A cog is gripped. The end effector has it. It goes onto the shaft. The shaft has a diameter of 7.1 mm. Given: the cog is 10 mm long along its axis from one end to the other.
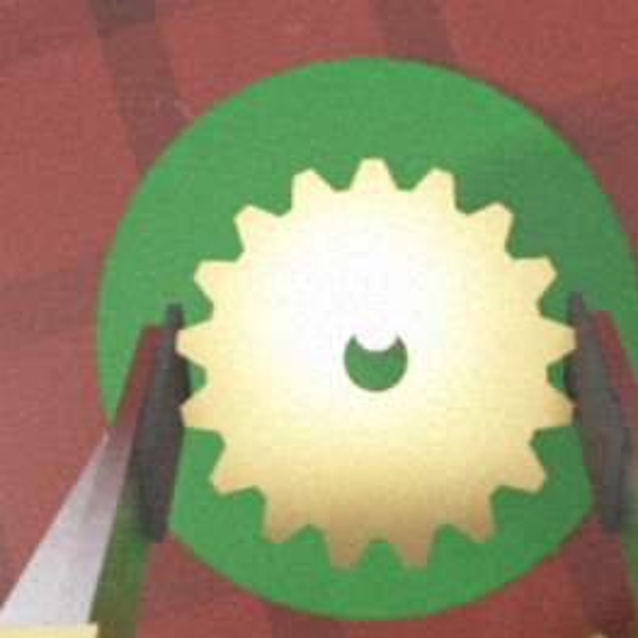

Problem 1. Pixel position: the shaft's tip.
(375, 328)
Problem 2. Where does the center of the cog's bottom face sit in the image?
(374, 355)
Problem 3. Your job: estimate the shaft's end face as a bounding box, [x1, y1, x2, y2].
[355, 307, 396, 349]
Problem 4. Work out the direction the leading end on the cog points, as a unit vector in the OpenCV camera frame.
[0.02, 0.20, 0.98]
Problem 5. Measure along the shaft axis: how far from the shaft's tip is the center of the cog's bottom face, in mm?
Can't tell exactly from nearly end-on: roughly 0 to 18 mm. A side view would settle it.
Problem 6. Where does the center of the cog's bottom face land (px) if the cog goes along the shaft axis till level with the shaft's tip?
(374, 355)
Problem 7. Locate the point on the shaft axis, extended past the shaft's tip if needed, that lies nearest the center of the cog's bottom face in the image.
(375, 328)
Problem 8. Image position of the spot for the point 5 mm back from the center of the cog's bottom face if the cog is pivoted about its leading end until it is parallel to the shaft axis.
(374, 356)
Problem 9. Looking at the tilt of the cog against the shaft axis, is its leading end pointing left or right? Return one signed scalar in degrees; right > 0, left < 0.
-1
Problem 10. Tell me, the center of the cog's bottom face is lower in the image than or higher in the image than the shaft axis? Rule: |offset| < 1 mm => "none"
lower
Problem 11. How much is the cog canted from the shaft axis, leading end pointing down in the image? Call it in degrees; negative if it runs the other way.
-2
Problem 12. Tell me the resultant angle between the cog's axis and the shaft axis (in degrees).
2
